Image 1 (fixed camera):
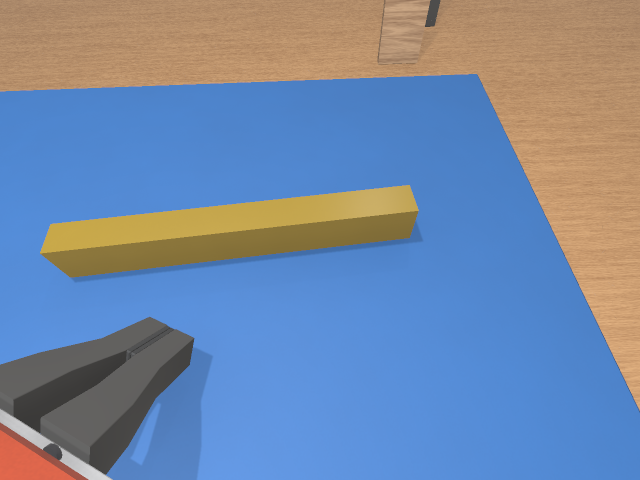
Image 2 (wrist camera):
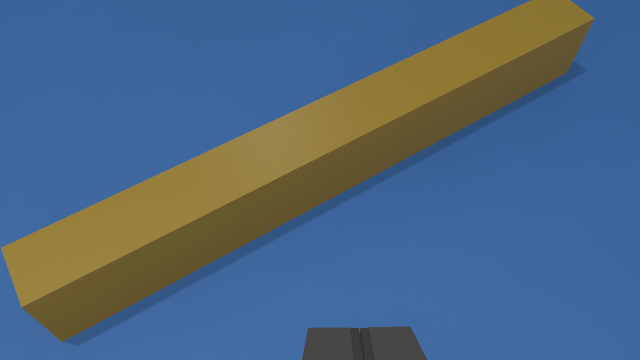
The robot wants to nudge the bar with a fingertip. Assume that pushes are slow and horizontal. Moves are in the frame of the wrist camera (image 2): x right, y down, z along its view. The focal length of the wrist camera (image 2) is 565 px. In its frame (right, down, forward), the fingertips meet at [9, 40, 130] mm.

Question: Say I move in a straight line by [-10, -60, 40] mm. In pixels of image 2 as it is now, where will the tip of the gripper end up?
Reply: [316, 115]

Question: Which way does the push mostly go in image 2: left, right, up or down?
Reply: up

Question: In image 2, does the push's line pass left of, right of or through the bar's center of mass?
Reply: Left of it

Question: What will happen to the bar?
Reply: It slides, and turns clockwise by about 20° (seen from above).
